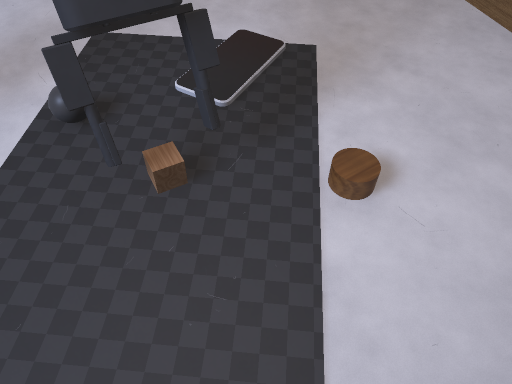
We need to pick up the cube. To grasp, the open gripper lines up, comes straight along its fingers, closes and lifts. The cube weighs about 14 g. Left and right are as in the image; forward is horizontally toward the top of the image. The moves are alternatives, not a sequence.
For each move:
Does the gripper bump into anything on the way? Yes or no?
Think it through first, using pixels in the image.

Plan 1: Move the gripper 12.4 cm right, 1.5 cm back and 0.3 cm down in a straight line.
Path of the gripper's tip: (165, 143) to (314, 160)
Height above the table: 4.5 cm to 4.2 cm
Nothing is in the way.
Answer: No

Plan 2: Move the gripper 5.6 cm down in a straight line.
Path of the gripper's tip: (165, 143) to (174, 187)
Height above the table: 4.5 cm to -1.1 cm
After 4.1 cm, a finger hits the table at (208, 158).
Answer: Yes
